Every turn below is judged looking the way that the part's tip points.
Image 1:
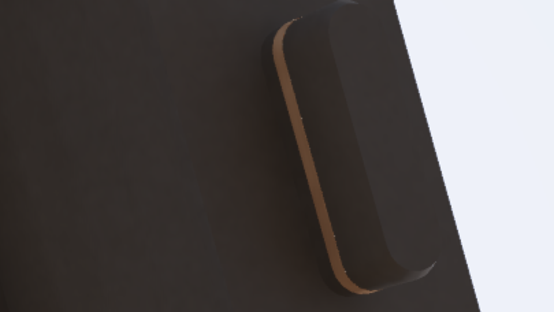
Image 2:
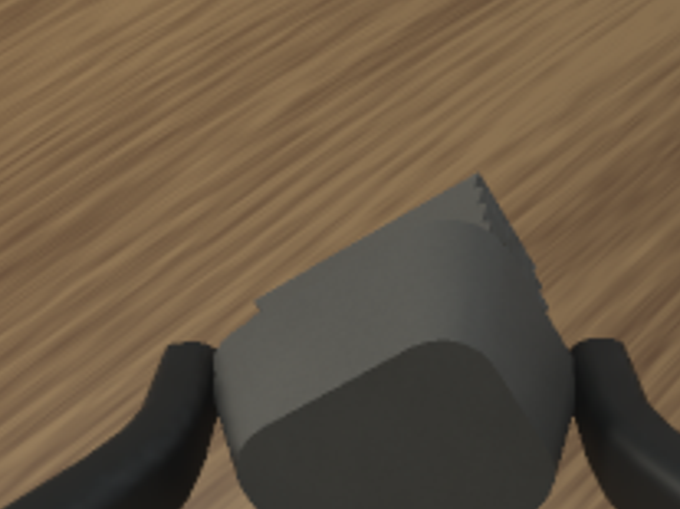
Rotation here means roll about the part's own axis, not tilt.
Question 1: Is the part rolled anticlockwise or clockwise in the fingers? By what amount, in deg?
anticlockwise, 31 deg
